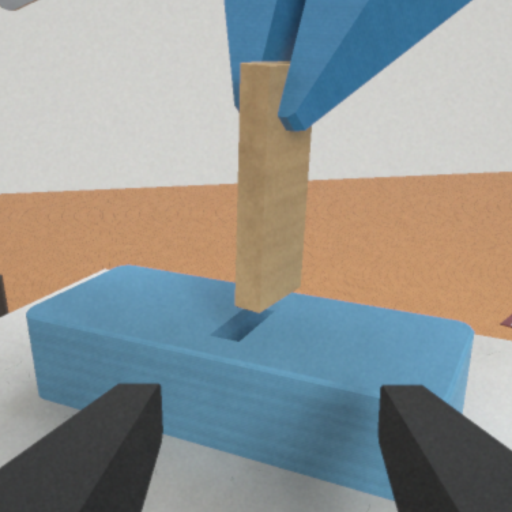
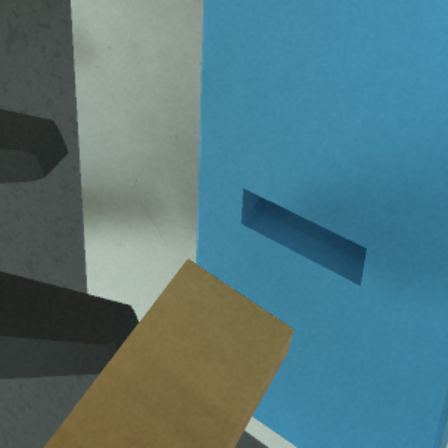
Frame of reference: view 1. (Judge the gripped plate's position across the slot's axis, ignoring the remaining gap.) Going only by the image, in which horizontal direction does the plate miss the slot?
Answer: Rightward

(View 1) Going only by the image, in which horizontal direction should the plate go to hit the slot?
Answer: Leftward

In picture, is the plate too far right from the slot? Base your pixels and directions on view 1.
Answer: Yes

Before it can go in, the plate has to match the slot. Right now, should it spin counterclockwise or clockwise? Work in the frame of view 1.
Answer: counterclockwise

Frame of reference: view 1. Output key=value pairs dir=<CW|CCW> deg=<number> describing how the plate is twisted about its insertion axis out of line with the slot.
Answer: dir=CW deg=6

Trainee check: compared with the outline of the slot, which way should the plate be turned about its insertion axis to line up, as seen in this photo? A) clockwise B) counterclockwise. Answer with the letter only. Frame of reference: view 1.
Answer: B

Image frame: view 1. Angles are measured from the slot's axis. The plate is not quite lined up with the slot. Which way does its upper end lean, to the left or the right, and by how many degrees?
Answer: To the right, 2°

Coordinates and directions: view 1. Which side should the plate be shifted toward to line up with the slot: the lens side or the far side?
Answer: the far side

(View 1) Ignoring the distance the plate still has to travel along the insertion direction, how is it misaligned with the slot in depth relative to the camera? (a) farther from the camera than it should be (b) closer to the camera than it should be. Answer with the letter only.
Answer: b

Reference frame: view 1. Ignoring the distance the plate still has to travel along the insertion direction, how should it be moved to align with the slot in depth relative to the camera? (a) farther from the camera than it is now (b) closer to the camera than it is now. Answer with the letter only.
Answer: a
